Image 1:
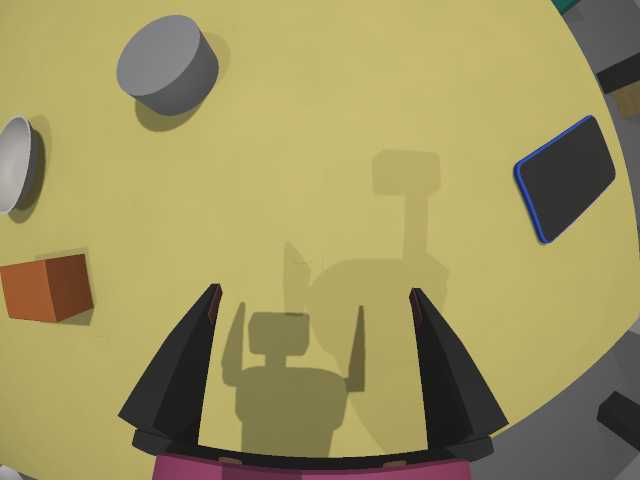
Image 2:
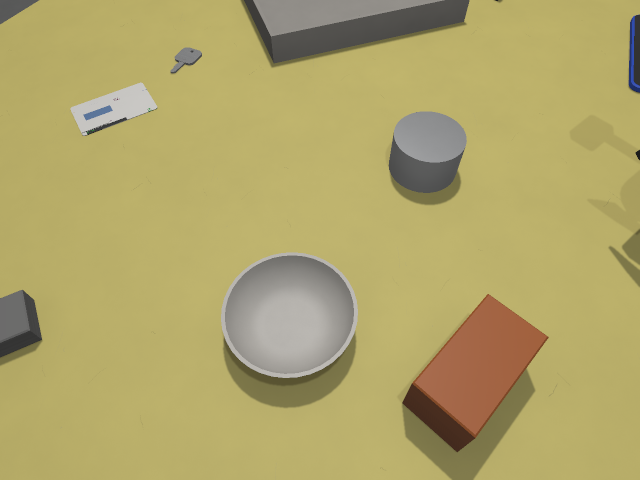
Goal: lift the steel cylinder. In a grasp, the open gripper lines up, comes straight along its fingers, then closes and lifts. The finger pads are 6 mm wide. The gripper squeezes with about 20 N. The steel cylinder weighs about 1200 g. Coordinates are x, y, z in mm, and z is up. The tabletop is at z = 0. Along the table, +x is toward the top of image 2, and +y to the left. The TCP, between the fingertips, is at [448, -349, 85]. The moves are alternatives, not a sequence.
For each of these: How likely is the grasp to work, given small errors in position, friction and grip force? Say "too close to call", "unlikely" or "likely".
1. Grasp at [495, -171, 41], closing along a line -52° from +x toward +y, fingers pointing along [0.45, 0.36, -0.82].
too close to call
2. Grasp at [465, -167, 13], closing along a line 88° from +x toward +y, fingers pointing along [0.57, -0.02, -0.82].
unlikely
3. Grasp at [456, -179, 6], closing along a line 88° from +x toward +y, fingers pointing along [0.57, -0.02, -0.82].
unlikely
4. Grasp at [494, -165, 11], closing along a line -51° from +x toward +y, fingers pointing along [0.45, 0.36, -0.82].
likely
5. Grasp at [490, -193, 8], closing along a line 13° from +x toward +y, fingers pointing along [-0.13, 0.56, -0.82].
unlikely
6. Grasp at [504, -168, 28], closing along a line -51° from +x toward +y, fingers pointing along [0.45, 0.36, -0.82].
unlikely
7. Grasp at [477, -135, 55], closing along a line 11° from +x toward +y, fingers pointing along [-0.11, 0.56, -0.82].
unlikely
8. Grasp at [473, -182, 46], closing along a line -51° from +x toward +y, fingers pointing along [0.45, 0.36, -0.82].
unlikely
